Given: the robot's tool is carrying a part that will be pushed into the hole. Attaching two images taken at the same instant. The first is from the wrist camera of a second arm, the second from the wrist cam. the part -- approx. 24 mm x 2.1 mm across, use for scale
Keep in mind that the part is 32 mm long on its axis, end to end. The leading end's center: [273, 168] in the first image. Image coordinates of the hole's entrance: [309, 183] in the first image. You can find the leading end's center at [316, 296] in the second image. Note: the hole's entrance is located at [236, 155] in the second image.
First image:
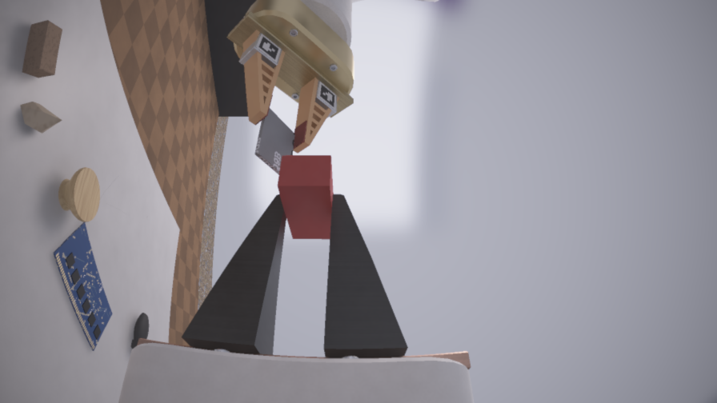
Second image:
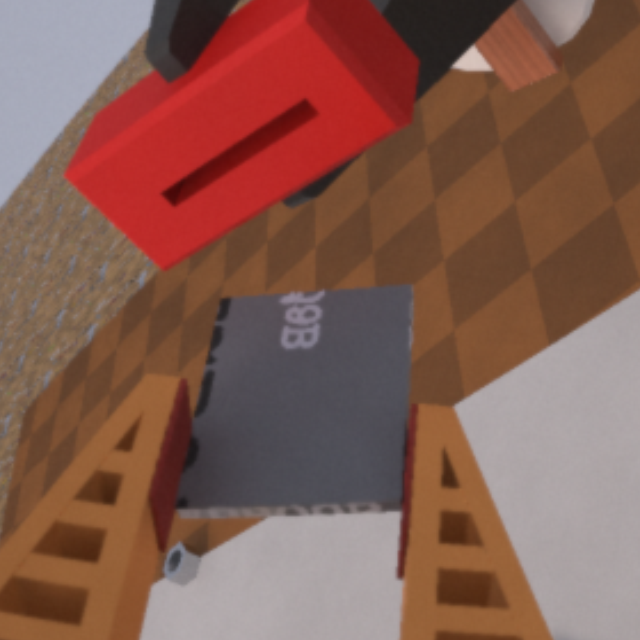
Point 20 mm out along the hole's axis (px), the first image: [312, 149]
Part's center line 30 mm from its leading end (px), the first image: [279, 123]
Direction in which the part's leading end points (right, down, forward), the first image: [0.04, 0.84, -0.55]
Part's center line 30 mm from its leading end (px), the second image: [289, 495]
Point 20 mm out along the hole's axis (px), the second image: [201, 262]
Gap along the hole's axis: 8.9 mm
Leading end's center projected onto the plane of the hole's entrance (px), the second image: [325, 249]
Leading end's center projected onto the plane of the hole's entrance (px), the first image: [270, 183]

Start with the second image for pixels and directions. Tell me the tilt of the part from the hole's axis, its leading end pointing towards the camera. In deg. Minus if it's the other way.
1

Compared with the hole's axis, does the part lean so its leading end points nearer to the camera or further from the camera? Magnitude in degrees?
Nearer, 1°

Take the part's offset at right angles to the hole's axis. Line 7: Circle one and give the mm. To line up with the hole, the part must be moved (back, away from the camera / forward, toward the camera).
Forward, toward the camera, 11.1 mm

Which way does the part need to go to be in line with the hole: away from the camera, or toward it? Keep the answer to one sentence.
It needs to go toward the camera.

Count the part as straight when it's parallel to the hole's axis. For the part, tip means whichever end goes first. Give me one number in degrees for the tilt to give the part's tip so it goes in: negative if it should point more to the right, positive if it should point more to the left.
-2°

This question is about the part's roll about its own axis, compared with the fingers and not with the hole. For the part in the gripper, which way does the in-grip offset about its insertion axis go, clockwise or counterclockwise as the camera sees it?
counterclockwise

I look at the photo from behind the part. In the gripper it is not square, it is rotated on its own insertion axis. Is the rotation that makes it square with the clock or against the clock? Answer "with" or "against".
with

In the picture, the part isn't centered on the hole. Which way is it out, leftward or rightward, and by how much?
Rightward, 13.8 mm

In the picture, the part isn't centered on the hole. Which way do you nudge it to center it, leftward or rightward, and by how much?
Leftward, 13.8 mm

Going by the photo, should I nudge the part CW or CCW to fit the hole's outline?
Nudge it 29° CCW.
